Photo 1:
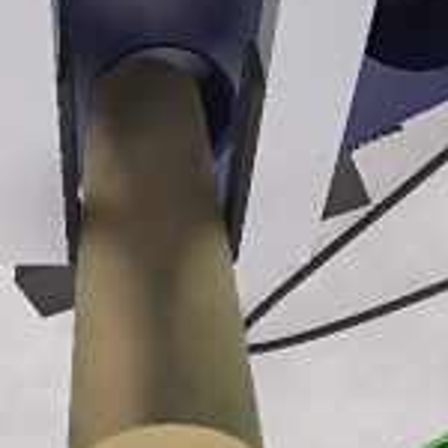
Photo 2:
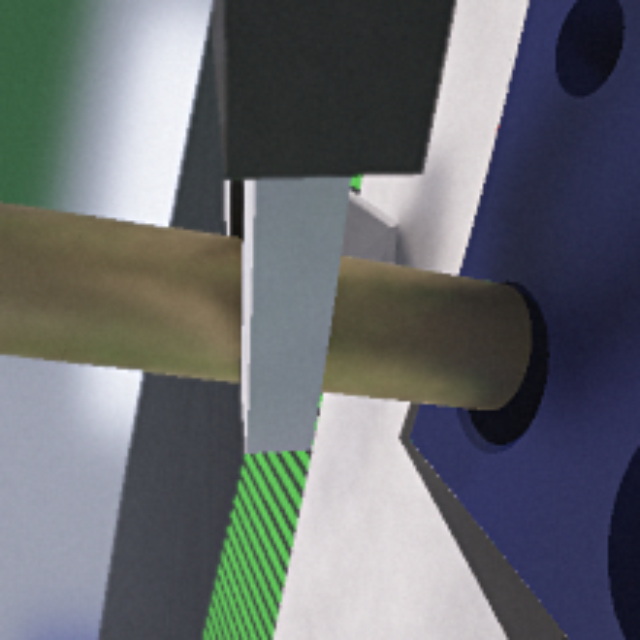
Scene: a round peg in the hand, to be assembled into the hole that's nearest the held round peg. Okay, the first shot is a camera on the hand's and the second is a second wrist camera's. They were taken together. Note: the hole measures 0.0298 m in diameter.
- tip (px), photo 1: [144, 110]
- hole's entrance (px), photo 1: [163, 114]
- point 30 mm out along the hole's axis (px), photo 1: [170, 185]
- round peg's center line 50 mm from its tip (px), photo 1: [153, 242]
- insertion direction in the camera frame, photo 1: [0.00, -0.59, 0.81]
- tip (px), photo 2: [494, 347]
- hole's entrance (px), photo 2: [497, 367]
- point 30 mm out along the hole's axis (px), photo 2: [357, 348]
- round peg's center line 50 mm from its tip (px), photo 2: [249, 312]
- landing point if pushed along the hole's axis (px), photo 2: [495, 347]
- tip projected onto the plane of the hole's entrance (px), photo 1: [144, 109]
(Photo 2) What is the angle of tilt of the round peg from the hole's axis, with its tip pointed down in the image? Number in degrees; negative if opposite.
0
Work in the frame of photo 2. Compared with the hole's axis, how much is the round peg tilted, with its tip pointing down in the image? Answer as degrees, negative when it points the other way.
0
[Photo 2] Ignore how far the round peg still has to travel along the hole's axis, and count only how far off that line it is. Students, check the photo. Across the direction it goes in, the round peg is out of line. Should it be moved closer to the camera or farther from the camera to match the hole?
Closer
